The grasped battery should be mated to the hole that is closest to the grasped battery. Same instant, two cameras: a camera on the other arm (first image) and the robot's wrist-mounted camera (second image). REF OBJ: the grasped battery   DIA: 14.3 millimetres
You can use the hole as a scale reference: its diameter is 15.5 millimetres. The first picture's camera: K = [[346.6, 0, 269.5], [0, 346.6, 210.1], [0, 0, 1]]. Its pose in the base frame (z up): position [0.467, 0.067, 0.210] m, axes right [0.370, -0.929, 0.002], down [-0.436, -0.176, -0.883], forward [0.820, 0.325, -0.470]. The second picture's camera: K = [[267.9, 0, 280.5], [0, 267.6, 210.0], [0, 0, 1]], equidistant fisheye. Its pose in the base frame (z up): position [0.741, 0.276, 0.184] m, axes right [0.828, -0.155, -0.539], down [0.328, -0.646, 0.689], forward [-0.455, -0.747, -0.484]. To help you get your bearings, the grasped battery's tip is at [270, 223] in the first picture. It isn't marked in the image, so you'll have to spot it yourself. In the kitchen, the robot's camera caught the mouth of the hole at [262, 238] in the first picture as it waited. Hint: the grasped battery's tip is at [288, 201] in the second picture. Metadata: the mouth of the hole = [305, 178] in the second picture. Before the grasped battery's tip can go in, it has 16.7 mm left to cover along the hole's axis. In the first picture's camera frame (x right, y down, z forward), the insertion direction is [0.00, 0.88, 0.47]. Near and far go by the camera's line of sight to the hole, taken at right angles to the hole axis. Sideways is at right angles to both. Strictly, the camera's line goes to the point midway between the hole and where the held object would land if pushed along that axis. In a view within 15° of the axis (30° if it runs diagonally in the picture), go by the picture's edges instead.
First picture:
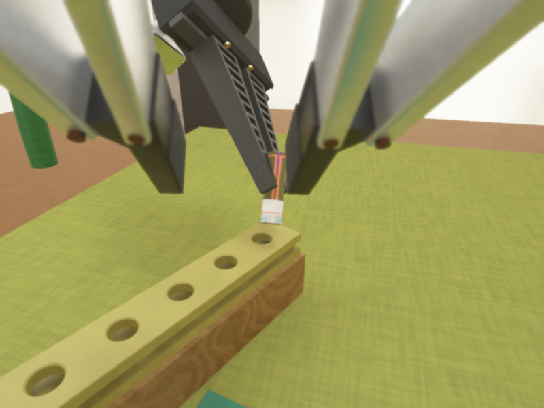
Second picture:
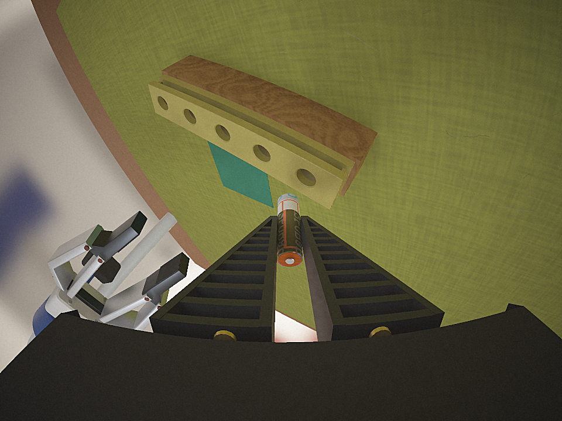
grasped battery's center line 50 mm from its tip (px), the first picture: [277, 153]
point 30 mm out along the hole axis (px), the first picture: [261, 201]
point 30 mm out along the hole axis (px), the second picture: [281, 208]
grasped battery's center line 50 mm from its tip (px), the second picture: [290, 259]
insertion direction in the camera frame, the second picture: [0.54, -0.69, 0.48]
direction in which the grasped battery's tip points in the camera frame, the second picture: [0.00, -0.67, 0.74]
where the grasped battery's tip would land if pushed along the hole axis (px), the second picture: [300, 185]
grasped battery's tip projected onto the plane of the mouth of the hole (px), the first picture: [270, 244]
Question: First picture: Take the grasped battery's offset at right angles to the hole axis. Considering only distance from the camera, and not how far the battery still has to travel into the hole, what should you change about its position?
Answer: Move it farther from the camera
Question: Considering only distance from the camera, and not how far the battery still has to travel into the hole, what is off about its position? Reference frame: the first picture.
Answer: It is too close to the camera
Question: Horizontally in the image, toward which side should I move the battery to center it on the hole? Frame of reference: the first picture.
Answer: The left.
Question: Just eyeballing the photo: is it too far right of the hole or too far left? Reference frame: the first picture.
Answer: It's too far right.
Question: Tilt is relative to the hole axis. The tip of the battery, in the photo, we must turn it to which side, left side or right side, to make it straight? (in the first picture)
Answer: right
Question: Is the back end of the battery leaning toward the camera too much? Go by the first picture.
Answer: No
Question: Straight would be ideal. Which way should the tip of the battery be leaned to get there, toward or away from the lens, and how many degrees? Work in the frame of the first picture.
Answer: Away from the lens, 34.3°
